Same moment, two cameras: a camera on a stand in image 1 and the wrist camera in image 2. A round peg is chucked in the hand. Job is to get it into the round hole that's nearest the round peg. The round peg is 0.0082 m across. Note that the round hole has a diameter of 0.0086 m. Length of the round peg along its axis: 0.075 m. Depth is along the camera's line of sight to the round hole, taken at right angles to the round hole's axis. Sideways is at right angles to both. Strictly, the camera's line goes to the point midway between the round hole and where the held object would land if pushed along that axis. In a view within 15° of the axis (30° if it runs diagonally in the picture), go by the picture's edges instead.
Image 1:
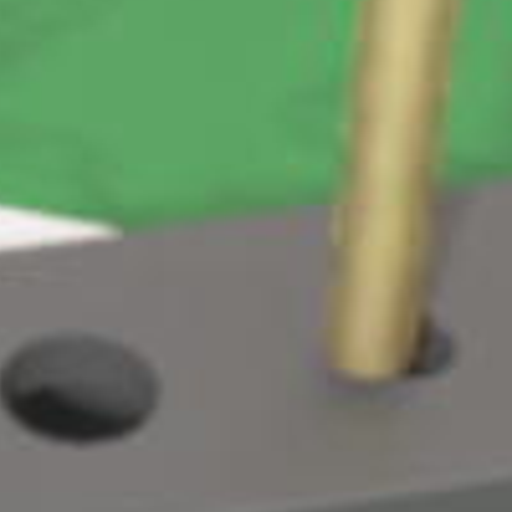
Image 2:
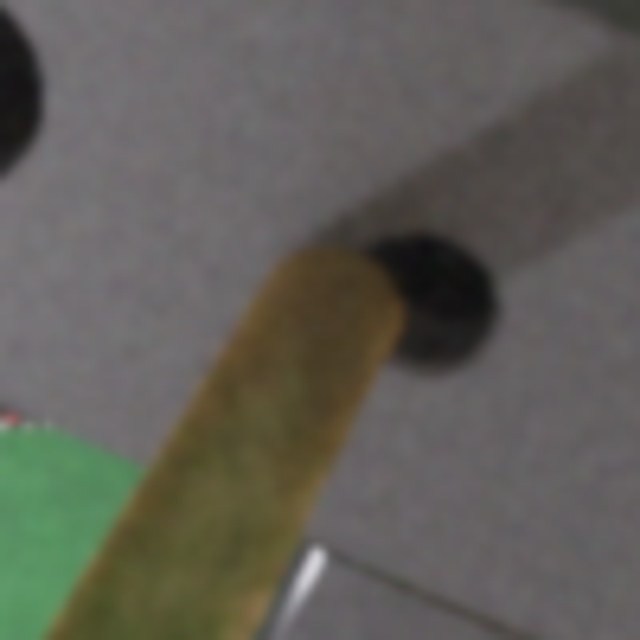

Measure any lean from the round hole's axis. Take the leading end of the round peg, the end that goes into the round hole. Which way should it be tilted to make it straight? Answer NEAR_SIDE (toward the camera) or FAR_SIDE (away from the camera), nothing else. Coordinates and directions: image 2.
NEAR_SIDE
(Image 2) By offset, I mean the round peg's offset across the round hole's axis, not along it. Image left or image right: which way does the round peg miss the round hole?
Image left
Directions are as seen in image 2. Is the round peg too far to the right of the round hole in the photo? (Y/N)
N
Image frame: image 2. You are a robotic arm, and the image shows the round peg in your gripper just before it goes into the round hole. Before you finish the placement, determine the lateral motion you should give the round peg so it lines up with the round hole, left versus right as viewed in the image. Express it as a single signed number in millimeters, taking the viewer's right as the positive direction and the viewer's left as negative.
+4 mm
